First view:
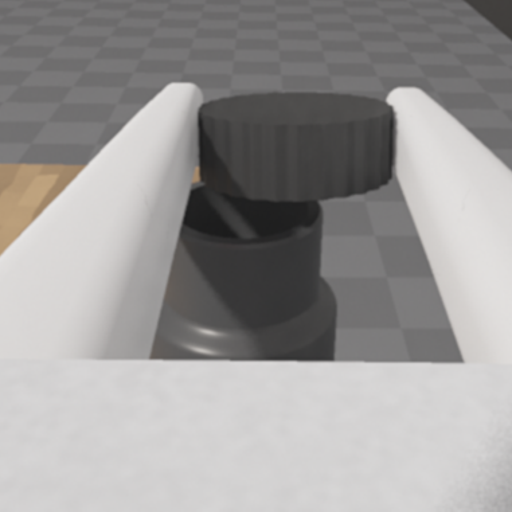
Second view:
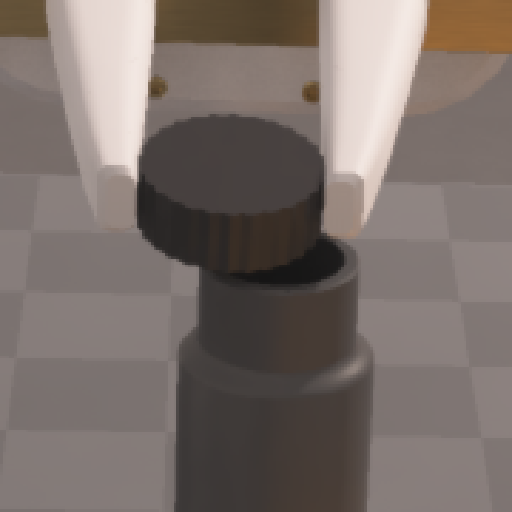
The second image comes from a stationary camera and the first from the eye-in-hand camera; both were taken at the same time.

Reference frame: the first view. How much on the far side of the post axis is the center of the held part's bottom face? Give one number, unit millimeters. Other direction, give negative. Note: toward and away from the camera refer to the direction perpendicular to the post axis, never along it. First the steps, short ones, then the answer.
The first view: lower end at (295, 174), post at (241, 206)
The second view: lower end at (228, 219), post at (280, 257)
Let g be the gap along the axis, d the offset away from the first view's camera, and s the offset to the right in the first view
s ≈ 9.8 mm
In the first view it looks 5.9 mm out along the axis: 0.9 g + 0.43 d - 0.02 s = 5.9
In the second view it looks 6.6 mm out along the axis: 0.91 g - 0.42 d - 0.01 s = 6.6
Solving: g = 7.1 mm, d = -0.6 mm
So: -0.6
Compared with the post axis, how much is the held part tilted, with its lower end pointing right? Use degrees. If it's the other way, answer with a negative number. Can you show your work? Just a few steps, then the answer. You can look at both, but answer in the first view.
Lower end at (295, 174)
10 mm back along its center line: (295, 120)
If it were straight, that would be at (297, 122)
The difference has a component of 1.7 px left
At about 5.62 px/mm, that's 1.7 / 5.62 = 0.3 mm
Its upper end leans asin(0.3 / 10) = 2° that way, so its lower end points right
So: 2
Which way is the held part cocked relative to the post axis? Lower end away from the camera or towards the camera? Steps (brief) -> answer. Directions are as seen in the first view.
Lower end at (295, 174)
10 mm back along its center line: (295, 120)
If it were straight, that would be at (297, 122)
The difference has a component of 3.0 px away from the camera
At about 1.9 px/mm, that's 3.0 / 1.9 = 1.6 mm
Its upper end leans asin(1.6 / 10) = 9° that way, so its lower end points towards the camera
So: towards
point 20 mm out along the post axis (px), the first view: (242, 104)
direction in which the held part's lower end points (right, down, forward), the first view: [0.01, 0.98, 0.22]
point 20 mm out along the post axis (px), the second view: (283, 159)
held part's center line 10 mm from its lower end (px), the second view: (231, 174)
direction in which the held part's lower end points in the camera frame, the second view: [-0.09, 0.84, 0.53]
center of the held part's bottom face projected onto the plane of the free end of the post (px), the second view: (227, 254)
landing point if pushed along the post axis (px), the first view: (294, 209)
